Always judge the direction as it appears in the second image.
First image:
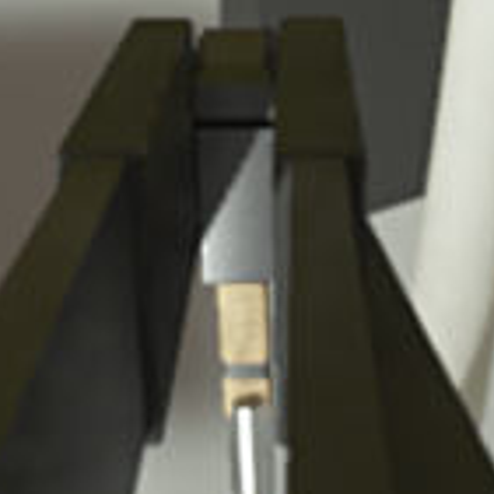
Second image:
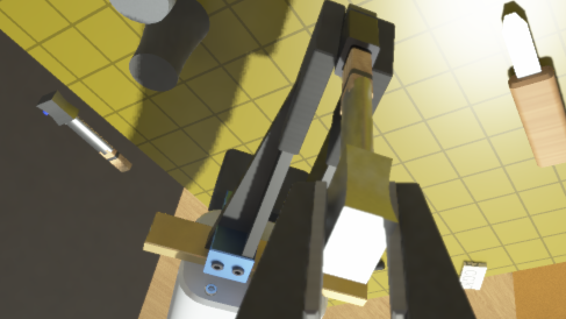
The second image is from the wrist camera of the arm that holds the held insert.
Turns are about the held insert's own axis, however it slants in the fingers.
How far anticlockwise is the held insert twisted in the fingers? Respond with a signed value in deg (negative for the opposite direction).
-20
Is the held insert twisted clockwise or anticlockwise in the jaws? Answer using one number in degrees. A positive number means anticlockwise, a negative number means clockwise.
-20
